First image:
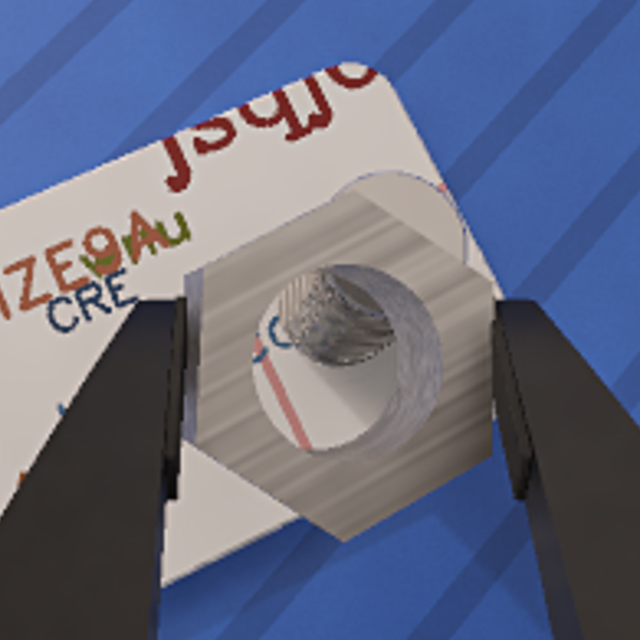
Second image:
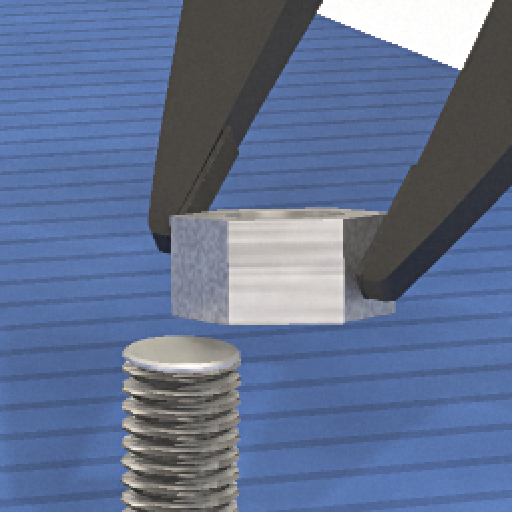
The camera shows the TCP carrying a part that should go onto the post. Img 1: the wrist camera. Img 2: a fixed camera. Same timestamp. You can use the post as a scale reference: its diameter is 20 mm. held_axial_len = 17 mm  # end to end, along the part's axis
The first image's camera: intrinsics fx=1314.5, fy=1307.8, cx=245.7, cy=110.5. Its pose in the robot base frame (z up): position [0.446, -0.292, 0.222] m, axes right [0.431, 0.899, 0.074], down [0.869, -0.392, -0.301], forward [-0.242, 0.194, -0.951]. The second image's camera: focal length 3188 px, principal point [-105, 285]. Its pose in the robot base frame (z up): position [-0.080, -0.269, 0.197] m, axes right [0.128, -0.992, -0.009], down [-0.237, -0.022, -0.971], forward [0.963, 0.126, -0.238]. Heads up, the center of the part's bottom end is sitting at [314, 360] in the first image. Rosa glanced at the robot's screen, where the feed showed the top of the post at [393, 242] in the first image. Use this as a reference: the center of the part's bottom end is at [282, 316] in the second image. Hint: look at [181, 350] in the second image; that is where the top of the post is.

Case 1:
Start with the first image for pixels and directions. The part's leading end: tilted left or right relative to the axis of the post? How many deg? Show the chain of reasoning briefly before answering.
Leading end at [314, 360]
10 mm back along its center line: [333, 361]
If it were straight, that would be at [325, 349]
The difference has a component of 8.6 px right
At about 8.91 px/mm, that's 8.6 / 8.91 = 1.0 mm
Its back end leans asin(1.0 / 10) = 6° that way, so its leading end points left
So: 6 deg left

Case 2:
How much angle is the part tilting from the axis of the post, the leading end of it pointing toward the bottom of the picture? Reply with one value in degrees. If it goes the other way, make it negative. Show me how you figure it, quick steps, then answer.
Leading end at [314, 360]
10 mm back along its center line: [333, 361]
If it were straight, that would be at [325, 349]
The difference has a component of 11.6 px toward the bottom of the picture
At about 9.01 px/mm, that's 11.6 / 9.01 = 1.3 mm
Its back end leans asin(1.3 / 10) = 7° that way, so its leading end points toward the top of the picture
So: -7

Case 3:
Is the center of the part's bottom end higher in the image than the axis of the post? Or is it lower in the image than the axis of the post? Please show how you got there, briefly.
Leading end at [314, 360], post at [393, 242]
Gap along the axis ≈ 3.9 mm
Pushed straight on, it lands at [310, 363]
Its miss has a component of 122.0 px toward the bottom of the picture
Scale that way ≈ 8.03 px/mm
Offset = 122.0 / 8.03 = 15.2 mm
So: lower
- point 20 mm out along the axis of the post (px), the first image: [426, 206]
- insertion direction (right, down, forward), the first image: [-0.07, 0.30, 0.95]
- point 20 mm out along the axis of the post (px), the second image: [183, 231]
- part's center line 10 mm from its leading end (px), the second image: [282, 256]
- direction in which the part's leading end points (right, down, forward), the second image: [0.02, 1.00, 0.08]
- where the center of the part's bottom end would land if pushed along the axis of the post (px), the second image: [282, 338]
